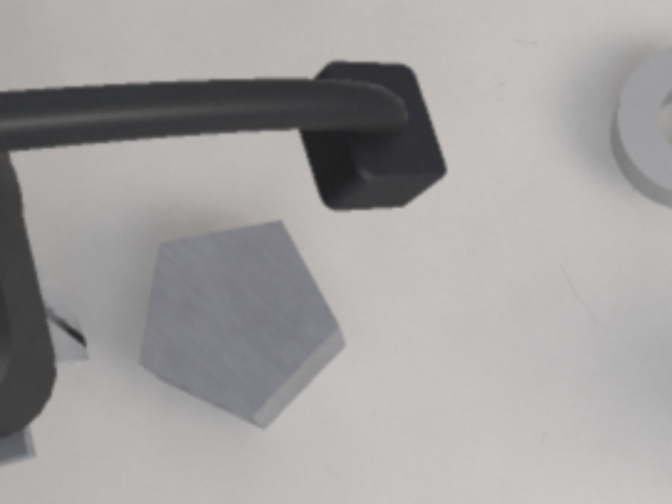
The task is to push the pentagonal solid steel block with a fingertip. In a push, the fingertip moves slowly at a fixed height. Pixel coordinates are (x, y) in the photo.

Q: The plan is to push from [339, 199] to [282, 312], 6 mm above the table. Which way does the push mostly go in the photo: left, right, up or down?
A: down

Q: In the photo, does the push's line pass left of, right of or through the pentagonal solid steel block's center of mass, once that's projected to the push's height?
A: Right of it

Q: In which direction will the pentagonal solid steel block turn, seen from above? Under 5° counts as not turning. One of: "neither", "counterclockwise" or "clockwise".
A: clockwise
